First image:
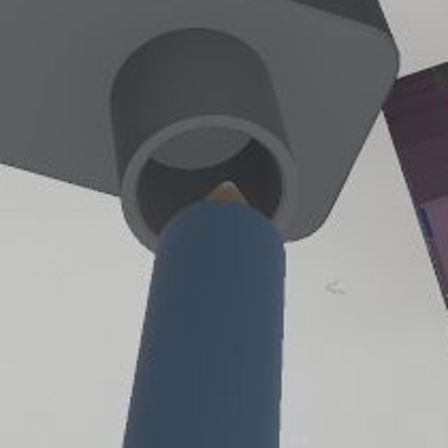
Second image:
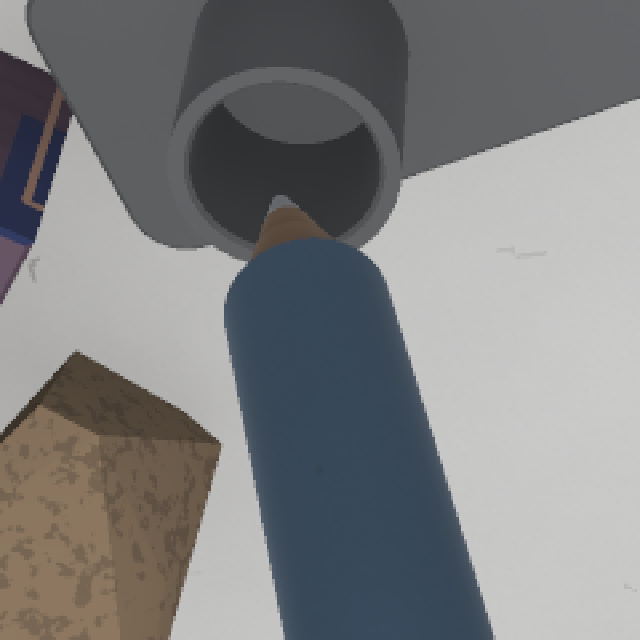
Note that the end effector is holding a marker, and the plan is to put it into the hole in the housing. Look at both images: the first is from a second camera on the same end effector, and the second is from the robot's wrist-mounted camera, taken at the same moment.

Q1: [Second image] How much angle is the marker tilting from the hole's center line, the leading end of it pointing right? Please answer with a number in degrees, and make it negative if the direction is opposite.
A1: -11

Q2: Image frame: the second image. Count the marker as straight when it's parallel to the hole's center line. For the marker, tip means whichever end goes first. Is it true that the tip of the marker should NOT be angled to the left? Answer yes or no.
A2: yes

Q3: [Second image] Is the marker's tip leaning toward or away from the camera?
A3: It's leaning away from the camera.

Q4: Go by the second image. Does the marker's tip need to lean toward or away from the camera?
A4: It needs to lean toward the camera.

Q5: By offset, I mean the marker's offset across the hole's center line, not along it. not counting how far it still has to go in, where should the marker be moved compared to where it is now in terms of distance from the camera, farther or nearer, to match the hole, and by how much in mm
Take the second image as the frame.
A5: nearer, 2.6 mm
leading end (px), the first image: x=227, y=186
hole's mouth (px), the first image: x=209, y=193
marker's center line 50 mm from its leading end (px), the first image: x=205, y=401
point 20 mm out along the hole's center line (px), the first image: x=228, y=286
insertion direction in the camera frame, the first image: [-0.03, -0.49, 0.87]
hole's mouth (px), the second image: x=284, y=170
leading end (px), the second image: x=280, y=201
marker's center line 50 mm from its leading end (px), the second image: x=360, y=526
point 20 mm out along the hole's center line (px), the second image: x=267, y=288
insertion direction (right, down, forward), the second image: [0.01, -0.54, 0.84]
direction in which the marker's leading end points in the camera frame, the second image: [-0.18, -0.51, 0.84]
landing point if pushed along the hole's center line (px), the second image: x=281, y=194
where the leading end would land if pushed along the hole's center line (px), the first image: x=226, y=181
